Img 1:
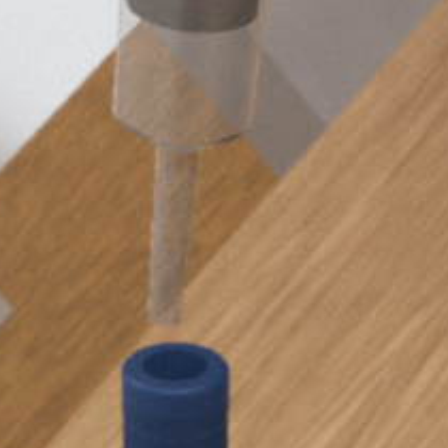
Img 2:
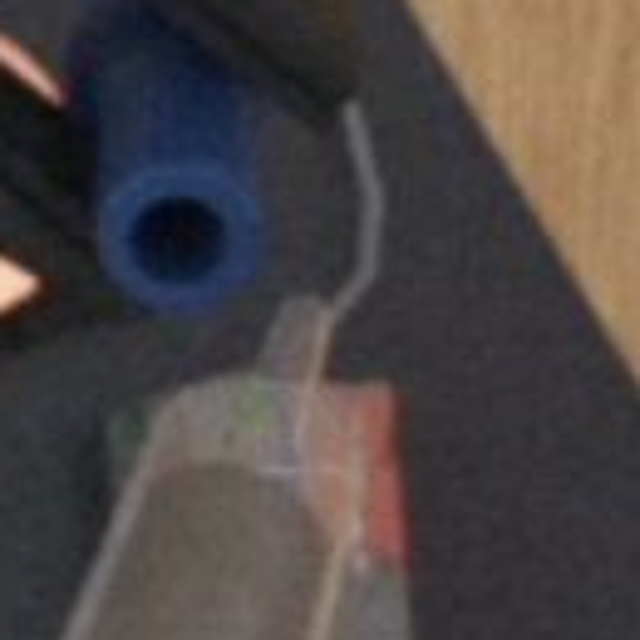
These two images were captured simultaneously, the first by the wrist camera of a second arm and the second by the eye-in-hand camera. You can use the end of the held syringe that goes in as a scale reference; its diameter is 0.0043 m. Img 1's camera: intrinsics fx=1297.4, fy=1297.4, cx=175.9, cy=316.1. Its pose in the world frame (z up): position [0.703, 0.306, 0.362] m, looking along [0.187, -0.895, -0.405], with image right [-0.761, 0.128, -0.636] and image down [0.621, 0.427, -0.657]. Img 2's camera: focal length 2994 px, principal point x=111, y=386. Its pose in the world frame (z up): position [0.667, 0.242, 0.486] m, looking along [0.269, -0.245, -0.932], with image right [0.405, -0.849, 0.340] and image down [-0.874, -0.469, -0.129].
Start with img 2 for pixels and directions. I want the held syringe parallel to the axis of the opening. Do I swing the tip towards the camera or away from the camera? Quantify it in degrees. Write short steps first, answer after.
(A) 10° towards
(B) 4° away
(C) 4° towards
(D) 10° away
Tip at x=305, y=318
30 mm back along its center line: x=236, y=523
If it were straight, that would be at x=337, y=551
The difference has a component of 31.8 px towards the camera
At about 15.29 px/mm, that's 31.8 / 15.29 = 2.1 mm
Its tail end leans asin(2.1 / 30) = 4° that way, so its tip points away from the camera
Answer: C

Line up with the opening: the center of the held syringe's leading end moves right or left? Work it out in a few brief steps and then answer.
Tip at x=305, y=318, opening at x=178, y=241
Gap along the axis ≈ 0.5 mm
Pushed straight in, it lands at x=304, y=315
Its miss has a component of 118.5 px right
Scale that way ≈ 15.36 px/mm
Offset = 118.5 / 15.36 = 7.7 mm
Answer: Left

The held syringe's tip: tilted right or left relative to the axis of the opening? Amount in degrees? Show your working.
Tip at x=305, y=318
30 mm back along its center line: x=236, y=523
If it were straight, that would be at x=337, y=551
The difference has a component of 97.7 px left
At about 17.72 px/mm, that's 97.7 / 17.72 = 5.5 mm
Its tail end leans asin(5.5 / 30) = 11° that way, so its tip points right
Answer: Right, 11°

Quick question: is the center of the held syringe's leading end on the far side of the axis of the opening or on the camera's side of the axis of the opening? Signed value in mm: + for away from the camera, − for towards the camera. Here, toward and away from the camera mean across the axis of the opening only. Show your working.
Img 2: tip at x=305, y=318, opening at x=178, y=241
Img 1: tip at x=164, y=316, opening at x=175, y=364
Let g be the gap along the axis, d the offset away from img 2's camera, and s the offset to the right in img 2
s ≈ 7.7 mm
In img 2 it looks 5.5 mm out along the axis: 0.42 g + 0.91 d - 0.04 s = 5.5
In img 1 it looks 5.0 mm out along the axis: 0.89 g + 0.33 d + 0.33 s = 5.0
Solving: g = 0.5 mm, d = 6.2 mm
Answer: +6.2
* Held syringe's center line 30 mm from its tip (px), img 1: x=188, y=47
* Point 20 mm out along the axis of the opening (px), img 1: x=174, y=168
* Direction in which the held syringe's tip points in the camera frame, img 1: [-0.08, 0.81, 0.58]
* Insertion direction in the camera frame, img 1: [0.00, 0.90, 0.43]
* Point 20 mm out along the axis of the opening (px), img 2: x=186, y=382
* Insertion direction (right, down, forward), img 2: [0.00, -0.46, 0.89]
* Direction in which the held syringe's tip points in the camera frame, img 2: [0.19, -0.41, 0.89]
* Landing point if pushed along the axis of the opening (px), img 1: x=164, y=320

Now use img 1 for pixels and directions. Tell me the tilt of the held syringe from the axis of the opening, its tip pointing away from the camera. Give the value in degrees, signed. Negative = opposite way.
+10

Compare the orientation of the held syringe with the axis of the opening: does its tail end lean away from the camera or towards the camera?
Towards
